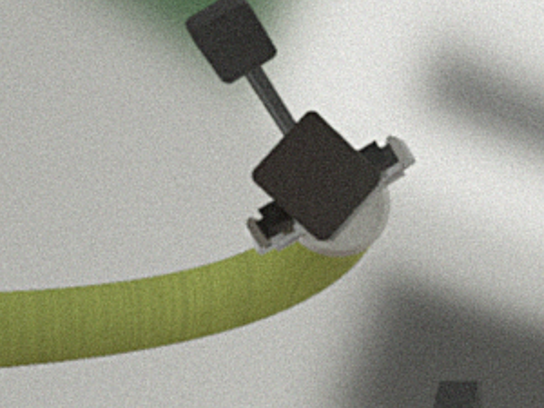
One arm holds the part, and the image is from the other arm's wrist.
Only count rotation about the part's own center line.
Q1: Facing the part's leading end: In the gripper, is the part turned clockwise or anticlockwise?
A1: Anticlockwise
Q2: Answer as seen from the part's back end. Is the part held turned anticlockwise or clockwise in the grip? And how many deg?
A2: Clockwise, 15°
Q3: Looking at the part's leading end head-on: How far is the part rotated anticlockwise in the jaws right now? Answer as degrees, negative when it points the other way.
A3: 15
